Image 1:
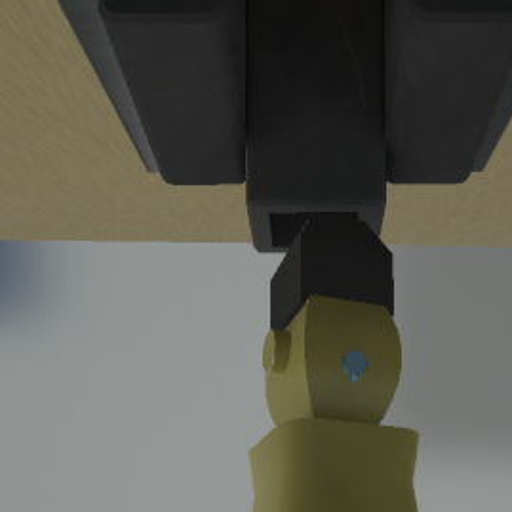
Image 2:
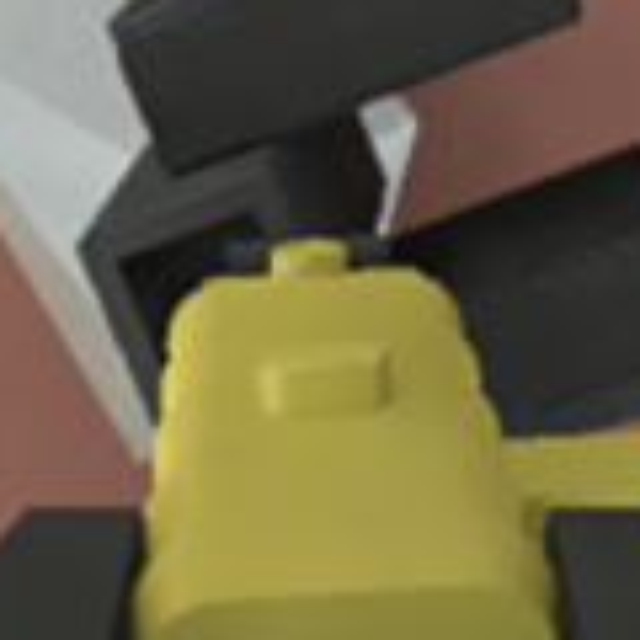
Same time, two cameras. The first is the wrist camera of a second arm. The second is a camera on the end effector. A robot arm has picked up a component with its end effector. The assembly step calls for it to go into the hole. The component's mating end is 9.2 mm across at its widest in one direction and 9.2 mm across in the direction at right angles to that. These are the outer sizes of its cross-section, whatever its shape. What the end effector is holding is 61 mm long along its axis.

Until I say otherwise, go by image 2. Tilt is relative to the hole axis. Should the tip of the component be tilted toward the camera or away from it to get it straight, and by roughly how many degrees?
Toward the camera, 5°
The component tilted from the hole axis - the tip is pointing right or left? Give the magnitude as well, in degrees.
5° left
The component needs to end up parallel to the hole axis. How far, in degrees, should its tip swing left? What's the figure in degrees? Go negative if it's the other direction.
-5
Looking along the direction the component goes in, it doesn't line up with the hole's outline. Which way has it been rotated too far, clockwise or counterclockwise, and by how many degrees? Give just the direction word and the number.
clockwise 20
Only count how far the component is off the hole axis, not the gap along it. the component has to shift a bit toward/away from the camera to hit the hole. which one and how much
away, 3.1 mm
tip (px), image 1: (329, 229)
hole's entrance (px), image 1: (316, 230)
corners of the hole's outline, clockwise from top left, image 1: (268, 212), (363, 212), (358, 247), (272, 247)
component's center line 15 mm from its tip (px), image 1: (330, 377)
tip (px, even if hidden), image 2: (307, 297)
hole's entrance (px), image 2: (213, 302)
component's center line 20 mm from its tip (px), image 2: (317, 396)
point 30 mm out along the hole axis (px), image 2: (131, 491)
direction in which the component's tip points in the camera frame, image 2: [-0.04, -0.11, 0.99]
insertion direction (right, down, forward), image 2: [0.07, -0.16, 0.98]
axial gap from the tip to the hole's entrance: 2.3 mm
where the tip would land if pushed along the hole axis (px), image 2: (311, 286)
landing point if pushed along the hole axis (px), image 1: (329, 206)
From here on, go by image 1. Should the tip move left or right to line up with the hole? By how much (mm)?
1.4 mm left
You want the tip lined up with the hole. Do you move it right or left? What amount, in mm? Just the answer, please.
1.4 mm left
